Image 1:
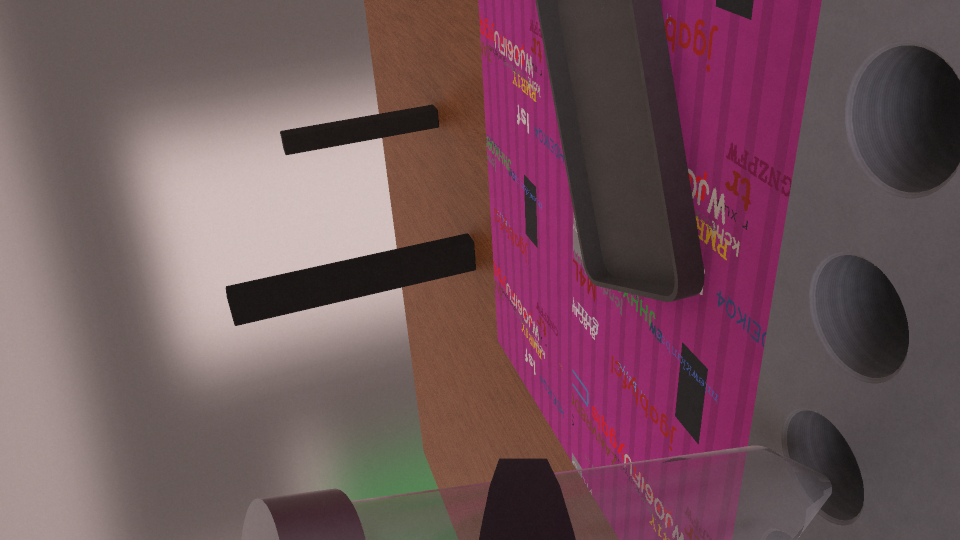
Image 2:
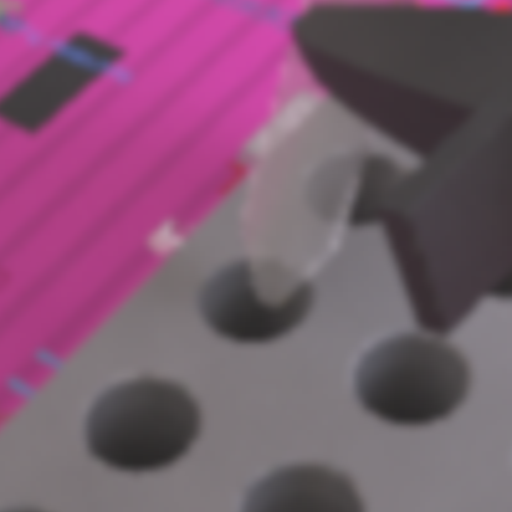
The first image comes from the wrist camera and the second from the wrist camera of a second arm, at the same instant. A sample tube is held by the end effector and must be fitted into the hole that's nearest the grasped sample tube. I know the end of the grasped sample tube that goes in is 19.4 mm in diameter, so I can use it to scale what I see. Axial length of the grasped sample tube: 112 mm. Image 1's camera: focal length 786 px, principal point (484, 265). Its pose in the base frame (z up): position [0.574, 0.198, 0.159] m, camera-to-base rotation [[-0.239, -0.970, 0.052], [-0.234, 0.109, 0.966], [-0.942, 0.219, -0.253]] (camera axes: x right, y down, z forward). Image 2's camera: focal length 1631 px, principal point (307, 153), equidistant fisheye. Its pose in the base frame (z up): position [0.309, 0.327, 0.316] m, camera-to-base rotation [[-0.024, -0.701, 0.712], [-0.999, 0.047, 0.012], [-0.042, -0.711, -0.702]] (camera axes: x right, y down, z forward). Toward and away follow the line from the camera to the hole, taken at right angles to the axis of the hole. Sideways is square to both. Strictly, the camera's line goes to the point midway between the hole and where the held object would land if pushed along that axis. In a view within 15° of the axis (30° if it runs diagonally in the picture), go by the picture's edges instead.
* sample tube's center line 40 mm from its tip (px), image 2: (318, 134)
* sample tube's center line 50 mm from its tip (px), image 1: (631, 522)
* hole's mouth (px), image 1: (819, 465)
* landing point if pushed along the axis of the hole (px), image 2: (270, 307)
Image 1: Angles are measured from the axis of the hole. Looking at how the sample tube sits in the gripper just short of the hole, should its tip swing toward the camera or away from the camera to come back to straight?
Its tip should swing 20° toward the camera.
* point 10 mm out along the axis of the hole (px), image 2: (251, 264)
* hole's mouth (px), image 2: (254, 297)
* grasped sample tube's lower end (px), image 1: (821, 486)
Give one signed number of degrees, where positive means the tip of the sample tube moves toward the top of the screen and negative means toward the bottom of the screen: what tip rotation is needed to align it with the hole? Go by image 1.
5
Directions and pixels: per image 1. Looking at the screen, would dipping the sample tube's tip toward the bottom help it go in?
No
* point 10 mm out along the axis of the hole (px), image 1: (778, 479)
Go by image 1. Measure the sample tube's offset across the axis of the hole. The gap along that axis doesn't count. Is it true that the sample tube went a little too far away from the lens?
No
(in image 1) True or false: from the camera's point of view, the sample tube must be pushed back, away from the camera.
True
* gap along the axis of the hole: 2.9 mm
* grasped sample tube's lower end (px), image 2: (269, 298)
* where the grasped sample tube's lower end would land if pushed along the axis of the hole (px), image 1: (833, 482)
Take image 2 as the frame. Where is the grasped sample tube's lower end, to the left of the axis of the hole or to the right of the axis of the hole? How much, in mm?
right, 2.9 mm
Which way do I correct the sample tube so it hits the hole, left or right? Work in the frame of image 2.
left
